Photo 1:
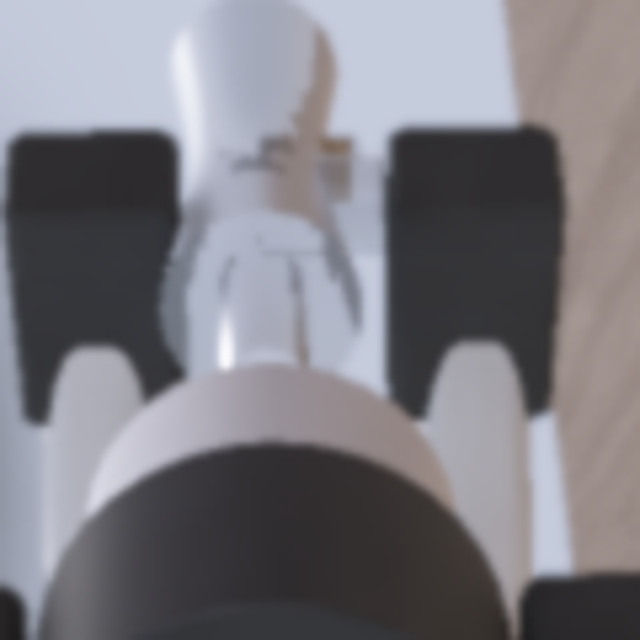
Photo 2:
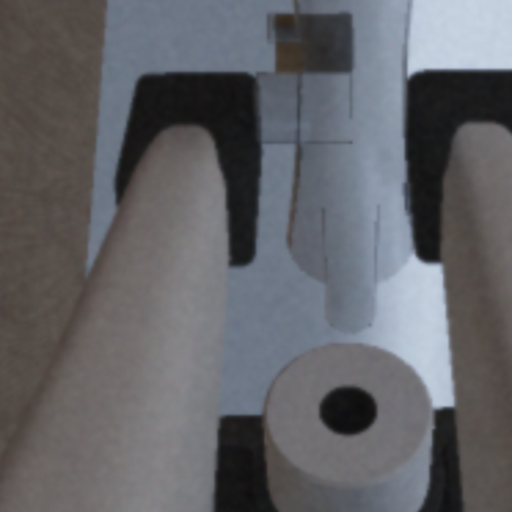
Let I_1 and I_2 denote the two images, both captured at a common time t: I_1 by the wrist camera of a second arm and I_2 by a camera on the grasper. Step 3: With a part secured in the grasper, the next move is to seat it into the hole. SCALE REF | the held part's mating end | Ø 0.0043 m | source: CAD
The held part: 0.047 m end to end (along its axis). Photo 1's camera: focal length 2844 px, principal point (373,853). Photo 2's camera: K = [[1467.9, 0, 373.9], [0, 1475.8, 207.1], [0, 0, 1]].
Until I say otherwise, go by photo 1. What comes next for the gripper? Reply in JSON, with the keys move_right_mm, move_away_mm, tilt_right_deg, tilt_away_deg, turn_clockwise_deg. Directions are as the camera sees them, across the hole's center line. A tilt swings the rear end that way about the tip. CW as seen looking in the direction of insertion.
{"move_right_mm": 0.2, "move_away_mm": 0.0, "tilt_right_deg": 0, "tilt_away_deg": 0, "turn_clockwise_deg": 0}

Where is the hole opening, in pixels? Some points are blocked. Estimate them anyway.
(272,530)

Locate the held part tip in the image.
(265,390)

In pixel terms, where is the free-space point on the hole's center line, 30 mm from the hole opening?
(266,266)

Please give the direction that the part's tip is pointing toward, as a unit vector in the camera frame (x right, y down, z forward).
[0.05, 0.54, -0.84]

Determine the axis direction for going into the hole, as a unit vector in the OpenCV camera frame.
[0.04, 0.54, -0.84]

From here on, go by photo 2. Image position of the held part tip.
(350,313)

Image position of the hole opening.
(348,410)

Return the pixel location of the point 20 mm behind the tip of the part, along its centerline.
(351,148)

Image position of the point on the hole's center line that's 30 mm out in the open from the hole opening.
(347,189)

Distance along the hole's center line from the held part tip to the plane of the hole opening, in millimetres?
14.6 mm

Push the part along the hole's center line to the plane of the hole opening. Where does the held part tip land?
(350,410)

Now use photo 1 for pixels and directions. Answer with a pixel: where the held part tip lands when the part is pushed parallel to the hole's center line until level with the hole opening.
(267,531)
